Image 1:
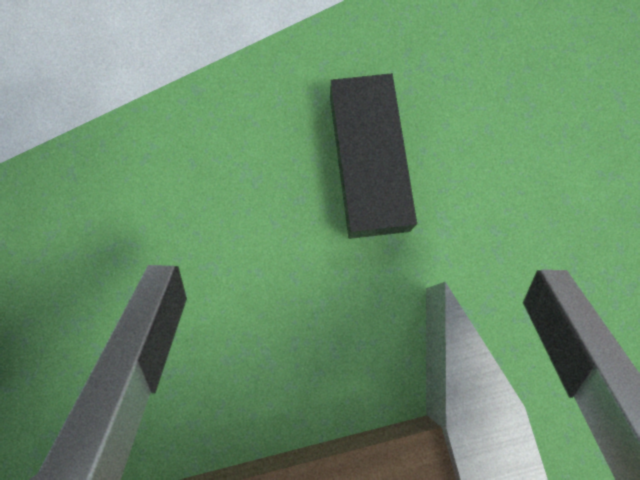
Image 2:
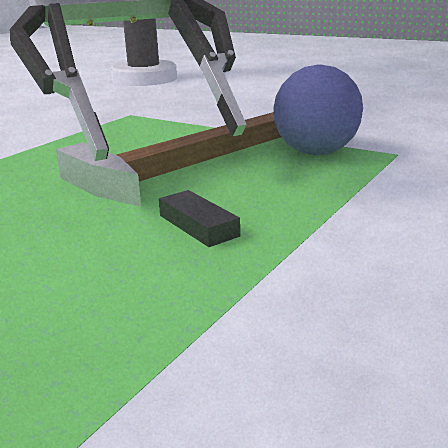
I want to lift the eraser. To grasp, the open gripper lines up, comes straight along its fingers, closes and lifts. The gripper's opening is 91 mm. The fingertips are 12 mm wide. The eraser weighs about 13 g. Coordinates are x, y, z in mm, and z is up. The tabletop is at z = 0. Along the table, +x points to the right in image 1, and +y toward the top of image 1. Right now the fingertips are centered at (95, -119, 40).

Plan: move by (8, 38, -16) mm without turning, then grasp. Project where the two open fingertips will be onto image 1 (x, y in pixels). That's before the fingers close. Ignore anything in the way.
(232, 167) and (520, 171)

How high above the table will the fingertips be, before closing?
24 mm

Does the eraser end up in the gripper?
No

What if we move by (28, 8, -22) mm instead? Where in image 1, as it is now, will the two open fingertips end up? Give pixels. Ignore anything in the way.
(294, 263) and (581, 266)
